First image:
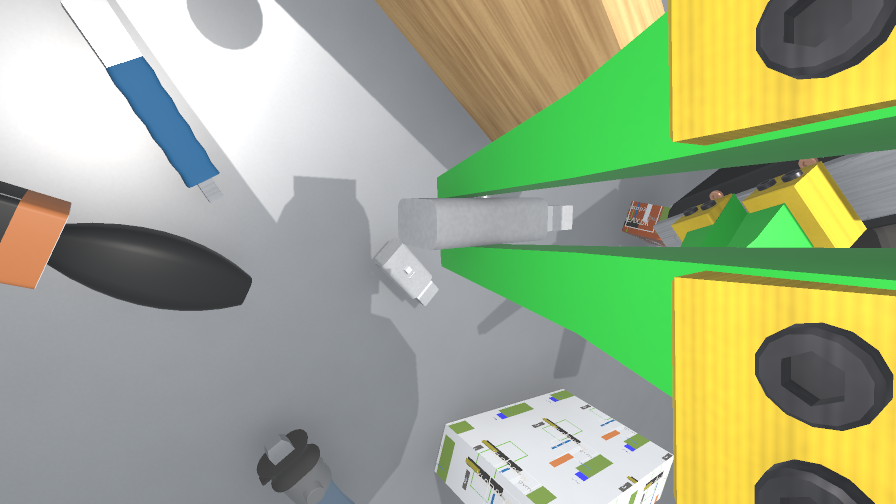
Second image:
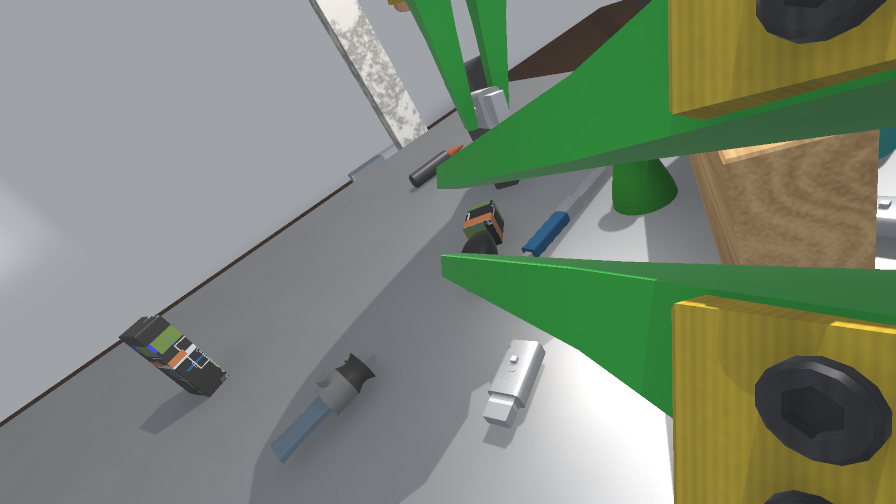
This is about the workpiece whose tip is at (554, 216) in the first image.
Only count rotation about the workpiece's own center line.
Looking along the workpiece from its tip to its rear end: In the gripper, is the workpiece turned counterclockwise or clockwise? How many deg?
Counterclockwise, 5 deg
